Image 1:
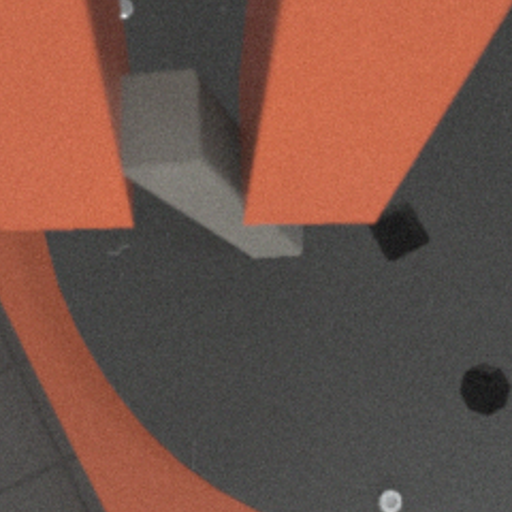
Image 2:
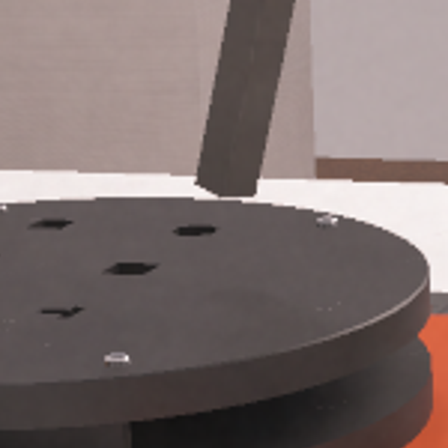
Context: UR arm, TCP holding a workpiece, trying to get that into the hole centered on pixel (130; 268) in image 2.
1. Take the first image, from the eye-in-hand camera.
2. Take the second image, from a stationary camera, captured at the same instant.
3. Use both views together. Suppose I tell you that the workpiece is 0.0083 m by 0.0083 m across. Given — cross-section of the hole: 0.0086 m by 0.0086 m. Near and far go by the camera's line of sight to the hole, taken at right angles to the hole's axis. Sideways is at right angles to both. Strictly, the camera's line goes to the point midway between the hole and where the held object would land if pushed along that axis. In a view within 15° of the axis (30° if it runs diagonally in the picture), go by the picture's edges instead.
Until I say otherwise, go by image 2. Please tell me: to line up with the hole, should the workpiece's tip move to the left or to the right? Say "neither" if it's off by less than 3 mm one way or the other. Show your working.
Bottom at (225, 189), hole at (130, 268)
Gap along the axis ≈ 17.1 mm
Pushed straight in, it lands at (229, 283)
Its miss has a component of 97.7 px to the right
Scale that way ≈ 5.53 px/mm
Offset = 97.7 / 5.53 = 17.7 mm
Answer: Left
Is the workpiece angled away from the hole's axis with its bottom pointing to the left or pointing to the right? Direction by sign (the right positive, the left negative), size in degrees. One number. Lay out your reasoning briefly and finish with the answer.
Bottom at (225, 189)
30 mm back along its center line: (257, 26)
If it were straight, that would be at (217, 20)
The difference has a component of 39.2 px to the right
At about 5.82 px/mm, that's 39.2 / 5.82 = 6.7 mm
Its back end leans asin(6.7 / 30) = 13° that way, so its bottom points to the left
Answer: -13
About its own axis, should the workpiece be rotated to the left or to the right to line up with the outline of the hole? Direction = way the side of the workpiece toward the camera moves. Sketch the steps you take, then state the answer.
Across its bottom, its midline runs from (207, 191) to (242, 188)
Matched to the hole, that would run from (216, 194) to (233, 185)
So it's rolled about 26° to the left
Answer: Right
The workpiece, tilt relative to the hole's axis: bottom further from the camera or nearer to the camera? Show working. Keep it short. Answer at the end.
If it were straight, the workpiece would be seen about 78° from end-on
It's seen about 73° from end-on
Its back end leans 78 - 73 = 5° nearer to the camera, so its bottom points further from the camera
Answer: Further
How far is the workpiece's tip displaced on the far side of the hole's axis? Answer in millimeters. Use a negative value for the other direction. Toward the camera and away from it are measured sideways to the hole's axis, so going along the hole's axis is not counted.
-14.8
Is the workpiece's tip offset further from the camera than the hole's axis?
No
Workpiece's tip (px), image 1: (275, 230)
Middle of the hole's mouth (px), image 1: (398, 230)
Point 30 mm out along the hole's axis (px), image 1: (435, 180)
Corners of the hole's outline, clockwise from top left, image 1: (364, 220), (407, 198), (431, 241), (389, 263)
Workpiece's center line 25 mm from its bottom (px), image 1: (249, 205)
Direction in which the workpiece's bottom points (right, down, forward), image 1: [0.20, 0.05, 0.98]
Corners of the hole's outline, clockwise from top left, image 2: (99, 273), (118, 262), (161, 264), (142, 275)
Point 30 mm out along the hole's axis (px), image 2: (121, 108)
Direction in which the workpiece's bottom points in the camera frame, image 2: [-0.15, 0.92, 0.37]
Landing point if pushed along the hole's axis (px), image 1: (268, 254)
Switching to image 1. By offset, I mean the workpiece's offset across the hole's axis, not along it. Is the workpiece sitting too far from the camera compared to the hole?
No
